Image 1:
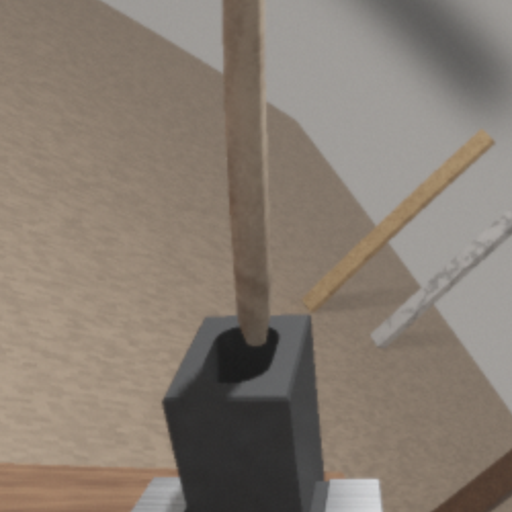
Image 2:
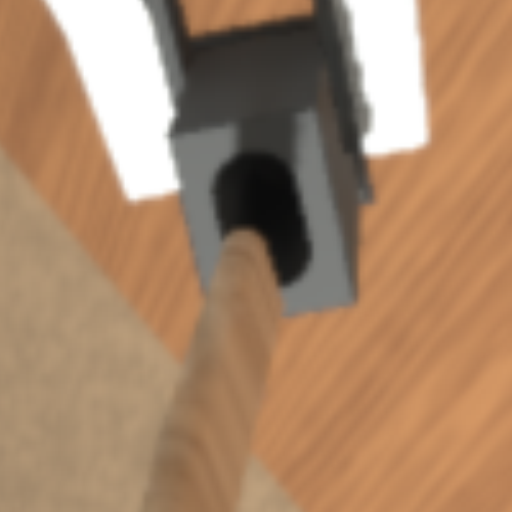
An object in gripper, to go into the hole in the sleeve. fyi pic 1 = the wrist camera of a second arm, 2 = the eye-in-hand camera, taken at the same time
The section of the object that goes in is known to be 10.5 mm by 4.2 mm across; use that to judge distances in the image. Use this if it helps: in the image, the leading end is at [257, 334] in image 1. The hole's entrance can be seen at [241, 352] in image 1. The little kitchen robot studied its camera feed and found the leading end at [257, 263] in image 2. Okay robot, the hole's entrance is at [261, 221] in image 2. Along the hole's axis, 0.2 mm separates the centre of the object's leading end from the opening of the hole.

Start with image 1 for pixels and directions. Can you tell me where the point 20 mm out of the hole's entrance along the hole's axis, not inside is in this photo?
[223, 204]
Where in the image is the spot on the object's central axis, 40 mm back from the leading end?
[244, 28]
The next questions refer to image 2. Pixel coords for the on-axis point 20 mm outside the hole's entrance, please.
[248, 292]
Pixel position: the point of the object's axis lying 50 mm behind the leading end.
[192, 493]
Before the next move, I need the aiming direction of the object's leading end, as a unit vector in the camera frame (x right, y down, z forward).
[0.03, -0.50, 0.86]
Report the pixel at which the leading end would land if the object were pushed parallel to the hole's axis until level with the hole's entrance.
[257, 263]
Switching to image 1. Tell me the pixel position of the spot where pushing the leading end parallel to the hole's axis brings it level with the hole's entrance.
[257, 335]
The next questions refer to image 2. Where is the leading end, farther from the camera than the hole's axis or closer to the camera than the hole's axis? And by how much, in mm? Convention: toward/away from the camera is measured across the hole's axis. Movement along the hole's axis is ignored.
farther, 4.5 mm
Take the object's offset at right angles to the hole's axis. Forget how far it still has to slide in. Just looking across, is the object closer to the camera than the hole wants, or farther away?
farther away
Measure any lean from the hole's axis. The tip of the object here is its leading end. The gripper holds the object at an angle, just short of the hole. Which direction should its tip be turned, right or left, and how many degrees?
Left, 2 degrees
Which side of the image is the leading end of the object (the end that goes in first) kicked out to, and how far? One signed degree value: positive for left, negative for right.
-2°
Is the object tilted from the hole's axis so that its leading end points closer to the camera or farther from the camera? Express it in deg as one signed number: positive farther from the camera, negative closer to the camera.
-1
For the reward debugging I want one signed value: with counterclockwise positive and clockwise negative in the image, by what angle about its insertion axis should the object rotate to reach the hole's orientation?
-6°
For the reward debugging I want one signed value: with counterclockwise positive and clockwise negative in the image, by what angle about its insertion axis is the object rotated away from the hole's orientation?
6°
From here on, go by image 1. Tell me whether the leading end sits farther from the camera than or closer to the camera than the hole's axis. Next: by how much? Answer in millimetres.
farther, 3.9 mm
